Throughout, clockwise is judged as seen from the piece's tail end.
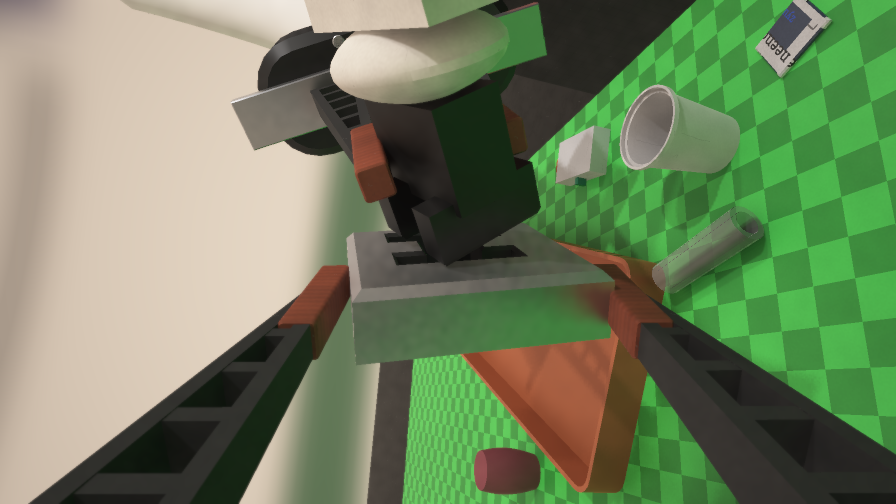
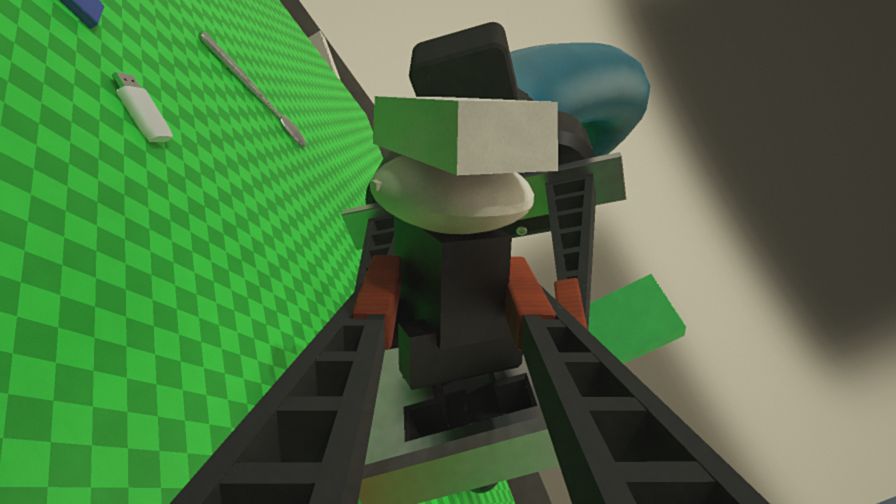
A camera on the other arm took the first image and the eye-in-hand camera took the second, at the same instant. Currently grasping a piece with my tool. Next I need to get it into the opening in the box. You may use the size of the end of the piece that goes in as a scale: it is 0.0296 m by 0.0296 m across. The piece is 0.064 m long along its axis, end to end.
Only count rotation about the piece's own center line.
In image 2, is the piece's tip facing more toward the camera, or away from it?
Away
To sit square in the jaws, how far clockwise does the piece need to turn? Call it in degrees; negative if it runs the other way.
21
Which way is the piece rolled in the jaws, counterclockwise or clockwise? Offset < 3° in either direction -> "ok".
Counterclockwise
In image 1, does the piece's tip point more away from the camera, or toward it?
Away
